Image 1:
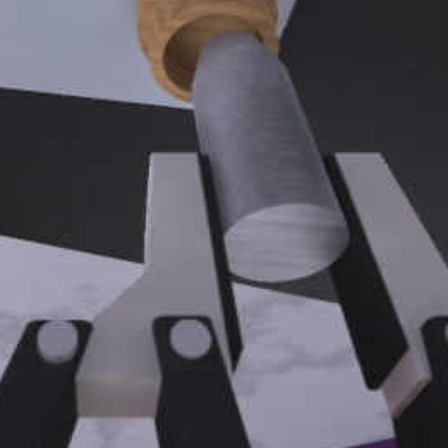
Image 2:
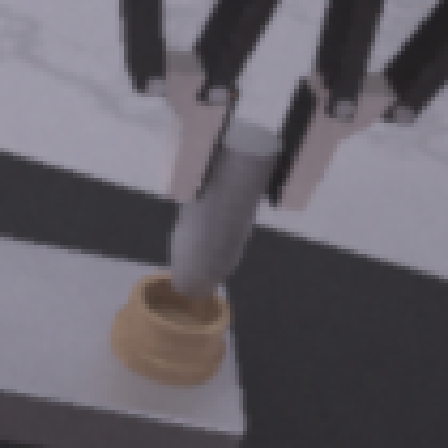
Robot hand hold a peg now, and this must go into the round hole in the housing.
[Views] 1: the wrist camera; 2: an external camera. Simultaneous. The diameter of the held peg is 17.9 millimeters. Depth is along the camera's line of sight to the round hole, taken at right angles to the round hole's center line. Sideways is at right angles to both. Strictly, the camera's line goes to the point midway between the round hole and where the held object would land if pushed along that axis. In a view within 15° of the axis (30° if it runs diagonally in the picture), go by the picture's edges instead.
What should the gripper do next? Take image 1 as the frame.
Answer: Move the peg 3.3 mm left and 2.2 mm farther from the camera. Then slide it straight in.
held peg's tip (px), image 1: (230, 55)
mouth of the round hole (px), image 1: (213, 56)
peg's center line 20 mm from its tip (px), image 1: (248, 122)
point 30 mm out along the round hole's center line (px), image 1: (237, 163)
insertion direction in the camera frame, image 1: [0.00, -0.69, 0.73]
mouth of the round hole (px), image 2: (181, 303)
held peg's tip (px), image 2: (192, 285)
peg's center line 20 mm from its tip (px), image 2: (214, 223)
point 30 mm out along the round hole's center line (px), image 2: (216, 210)
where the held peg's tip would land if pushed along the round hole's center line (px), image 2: (187, 296)
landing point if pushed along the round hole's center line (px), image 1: (227, 44)
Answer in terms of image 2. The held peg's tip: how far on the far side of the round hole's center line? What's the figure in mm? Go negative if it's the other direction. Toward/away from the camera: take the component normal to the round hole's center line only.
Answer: 3.9
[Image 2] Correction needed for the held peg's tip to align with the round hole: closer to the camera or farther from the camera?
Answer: closer
